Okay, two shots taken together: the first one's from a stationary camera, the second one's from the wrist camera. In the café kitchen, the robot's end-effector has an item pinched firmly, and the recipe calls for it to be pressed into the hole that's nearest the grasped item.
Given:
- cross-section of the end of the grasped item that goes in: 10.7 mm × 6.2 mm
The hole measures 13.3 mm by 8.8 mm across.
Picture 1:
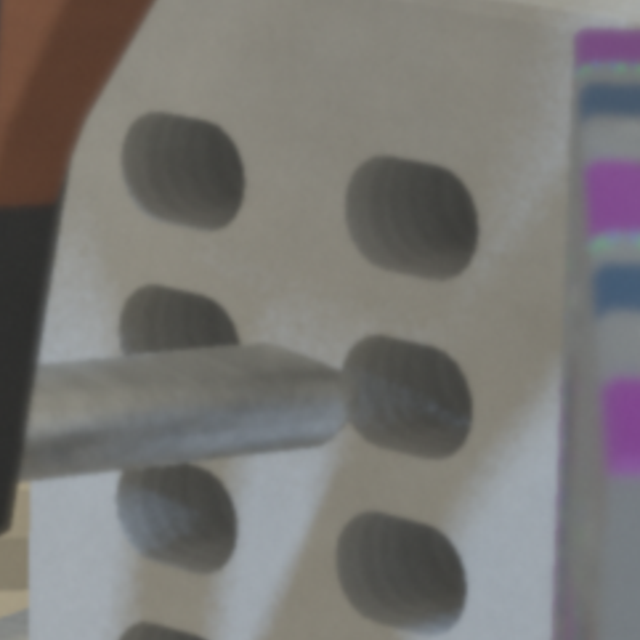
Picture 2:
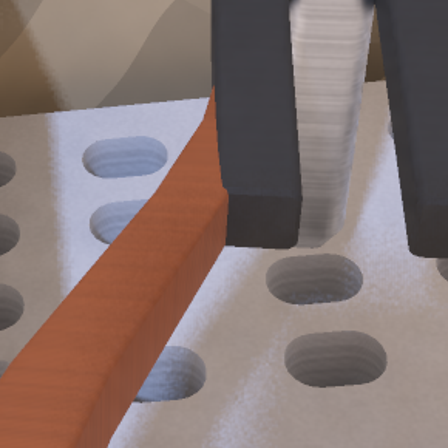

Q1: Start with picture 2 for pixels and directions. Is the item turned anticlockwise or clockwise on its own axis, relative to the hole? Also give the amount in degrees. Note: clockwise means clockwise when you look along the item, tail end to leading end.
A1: 8 deg clockwise

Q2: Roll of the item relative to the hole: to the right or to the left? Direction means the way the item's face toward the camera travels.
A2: Left

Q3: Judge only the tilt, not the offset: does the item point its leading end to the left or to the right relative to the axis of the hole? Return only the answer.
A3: Left

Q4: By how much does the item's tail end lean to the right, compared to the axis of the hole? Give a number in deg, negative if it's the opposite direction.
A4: +4

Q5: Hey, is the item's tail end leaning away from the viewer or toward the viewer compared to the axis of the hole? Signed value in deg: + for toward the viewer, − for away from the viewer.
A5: +4

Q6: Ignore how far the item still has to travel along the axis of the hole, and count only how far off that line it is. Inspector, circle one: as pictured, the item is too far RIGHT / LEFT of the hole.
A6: Left

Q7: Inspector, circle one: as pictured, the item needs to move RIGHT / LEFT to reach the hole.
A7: Right

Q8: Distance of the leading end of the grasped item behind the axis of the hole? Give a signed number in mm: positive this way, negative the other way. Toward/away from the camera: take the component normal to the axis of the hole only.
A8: -3.2

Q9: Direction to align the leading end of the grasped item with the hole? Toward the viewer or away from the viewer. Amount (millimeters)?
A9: 3.2 mm away
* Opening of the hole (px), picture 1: [405, 397]
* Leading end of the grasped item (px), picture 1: [328, 390]
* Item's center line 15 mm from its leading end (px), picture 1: [177, 406]
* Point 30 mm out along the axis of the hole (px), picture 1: [126, 465]
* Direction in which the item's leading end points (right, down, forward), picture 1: [0.67, -0.08, 0.73]
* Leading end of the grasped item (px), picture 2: [300, 236]
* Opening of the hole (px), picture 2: [313, 278]
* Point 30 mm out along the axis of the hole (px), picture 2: [315, 116]
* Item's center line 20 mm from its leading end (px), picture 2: [312, 132]
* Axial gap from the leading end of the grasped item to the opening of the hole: 11.5 mm
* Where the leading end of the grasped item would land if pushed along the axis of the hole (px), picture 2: [300, 295]
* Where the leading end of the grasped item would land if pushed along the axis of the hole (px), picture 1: [431, 366]
